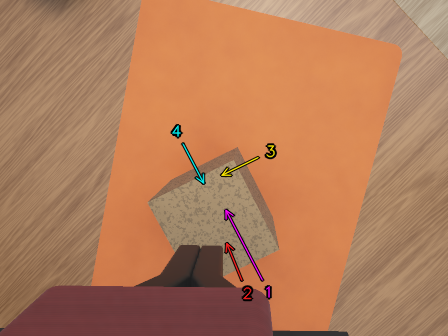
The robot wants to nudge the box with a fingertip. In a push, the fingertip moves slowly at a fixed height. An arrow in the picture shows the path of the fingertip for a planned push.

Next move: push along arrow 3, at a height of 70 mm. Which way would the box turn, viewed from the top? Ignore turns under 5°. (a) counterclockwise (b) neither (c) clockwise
a
